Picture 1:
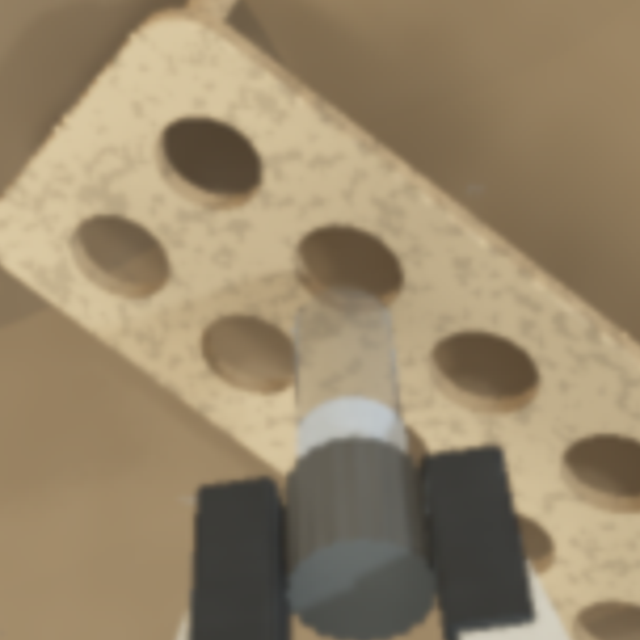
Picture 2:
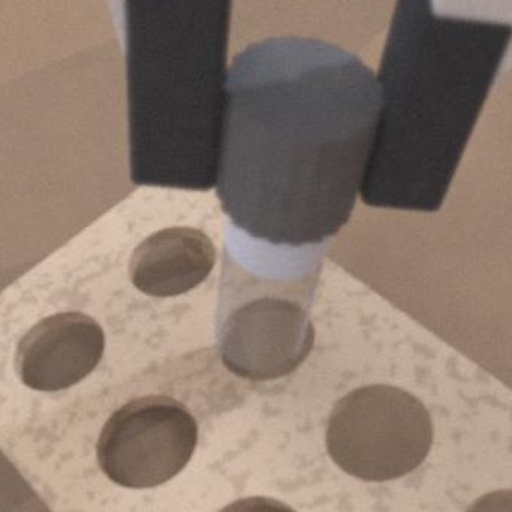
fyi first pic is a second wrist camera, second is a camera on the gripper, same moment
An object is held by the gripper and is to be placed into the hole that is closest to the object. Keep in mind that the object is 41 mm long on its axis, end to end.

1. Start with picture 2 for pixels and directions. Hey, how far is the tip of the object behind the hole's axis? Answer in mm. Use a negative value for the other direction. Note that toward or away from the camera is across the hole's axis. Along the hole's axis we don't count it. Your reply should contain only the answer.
-3
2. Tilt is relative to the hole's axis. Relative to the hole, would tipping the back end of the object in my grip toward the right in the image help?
No
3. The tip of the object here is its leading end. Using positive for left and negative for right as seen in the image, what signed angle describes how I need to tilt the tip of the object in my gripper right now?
-16.0°
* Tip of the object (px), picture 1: [342, 322]
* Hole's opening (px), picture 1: [347, 269]
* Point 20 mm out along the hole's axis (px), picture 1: [307, 380]
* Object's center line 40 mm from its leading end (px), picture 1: [361, 581]
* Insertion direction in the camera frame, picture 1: [0.30, -0.52, 0.80]
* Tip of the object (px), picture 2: [258, 336]
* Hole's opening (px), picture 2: [265, 338]
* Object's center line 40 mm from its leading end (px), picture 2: [302, 98]
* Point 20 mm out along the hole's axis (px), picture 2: [236, 248]
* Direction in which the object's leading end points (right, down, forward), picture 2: [-0.13, 0.54, 0.83]
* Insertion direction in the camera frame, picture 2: [0.16, 0.53, 0.83]
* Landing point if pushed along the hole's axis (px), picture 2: [265, 359]
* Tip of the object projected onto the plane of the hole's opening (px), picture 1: [352, 292]
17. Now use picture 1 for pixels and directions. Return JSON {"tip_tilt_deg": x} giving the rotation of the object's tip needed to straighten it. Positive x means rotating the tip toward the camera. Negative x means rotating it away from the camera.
{"tip_tilt_deg": 7.4}
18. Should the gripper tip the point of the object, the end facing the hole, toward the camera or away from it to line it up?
Toward the camera
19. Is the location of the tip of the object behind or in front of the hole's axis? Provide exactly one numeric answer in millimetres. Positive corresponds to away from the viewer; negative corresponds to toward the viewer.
3
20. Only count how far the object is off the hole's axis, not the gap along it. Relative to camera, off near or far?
Far
